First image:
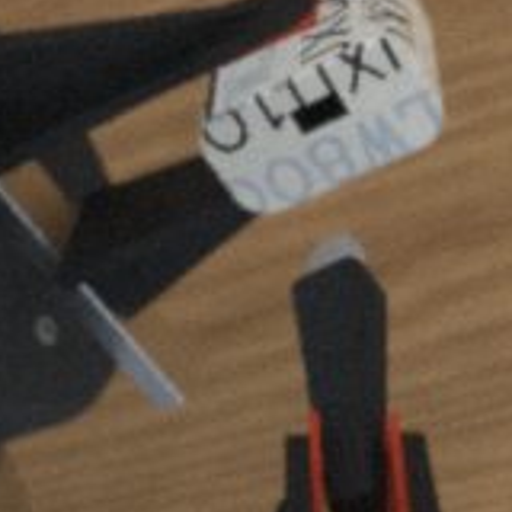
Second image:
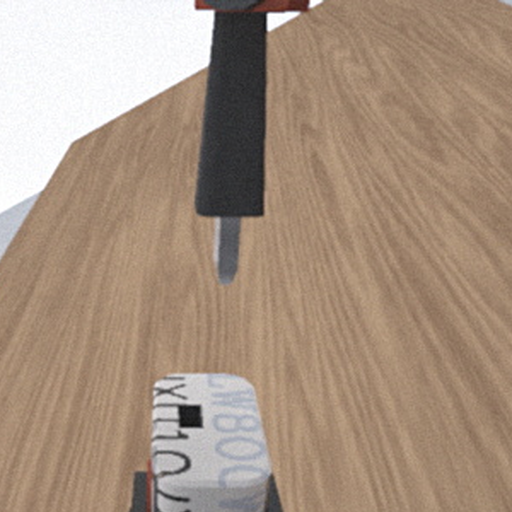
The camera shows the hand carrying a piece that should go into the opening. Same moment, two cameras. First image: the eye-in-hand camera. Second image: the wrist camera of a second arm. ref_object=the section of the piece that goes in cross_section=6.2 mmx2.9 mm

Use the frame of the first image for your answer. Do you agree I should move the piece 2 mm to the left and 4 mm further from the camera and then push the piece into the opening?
No. That move goes the wrong way. Swing the piece's tail end 2° to the left, pivoting on its tip. Move the piece 2 mm to the left and 4 mm nearer to the camera. Then guide it straight in.
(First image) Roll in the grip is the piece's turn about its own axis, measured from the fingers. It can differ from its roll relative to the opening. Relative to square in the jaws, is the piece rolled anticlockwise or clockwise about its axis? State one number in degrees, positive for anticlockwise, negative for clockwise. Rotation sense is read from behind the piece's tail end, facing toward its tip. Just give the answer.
31
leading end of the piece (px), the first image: [335, 243]
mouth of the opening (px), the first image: [319, 113]
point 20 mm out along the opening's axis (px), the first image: [319, 195]
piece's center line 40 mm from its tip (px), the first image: [354, 479]
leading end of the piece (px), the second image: [224, 280]
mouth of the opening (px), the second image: [190, 415]
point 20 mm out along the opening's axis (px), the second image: [194, 309]
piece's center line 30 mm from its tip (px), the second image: [237, 53]
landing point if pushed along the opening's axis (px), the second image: [215, 416]
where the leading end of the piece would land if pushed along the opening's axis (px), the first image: [333, 137]
